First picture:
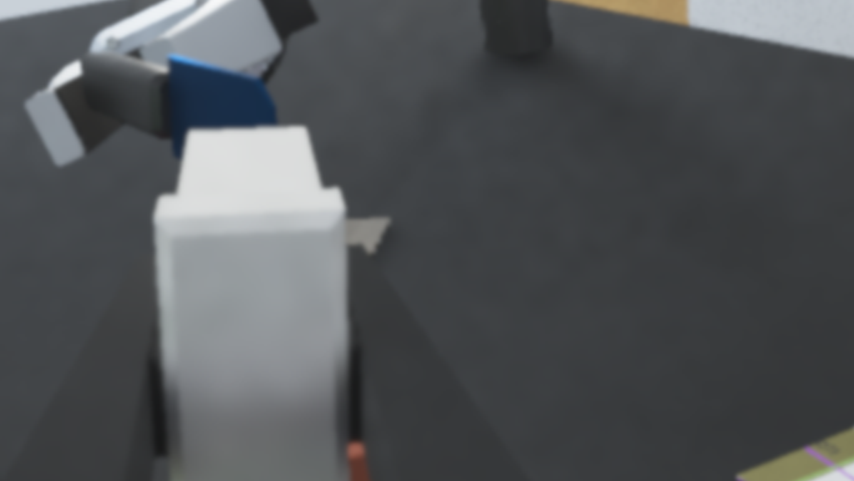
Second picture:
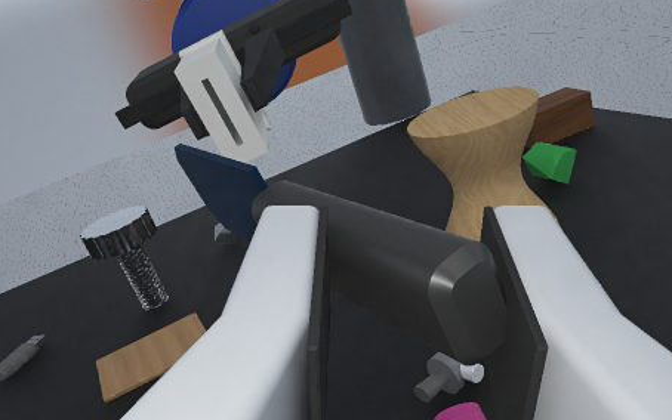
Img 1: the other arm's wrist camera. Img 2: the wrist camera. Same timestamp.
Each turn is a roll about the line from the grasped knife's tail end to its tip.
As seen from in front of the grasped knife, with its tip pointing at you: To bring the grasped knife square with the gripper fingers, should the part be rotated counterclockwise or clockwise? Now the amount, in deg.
counterclockwise, 28.4°
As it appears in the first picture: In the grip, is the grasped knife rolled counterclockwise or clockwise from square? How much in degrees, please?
clockwise, 28.4°
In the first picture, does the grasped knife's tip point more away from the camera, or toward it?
toward
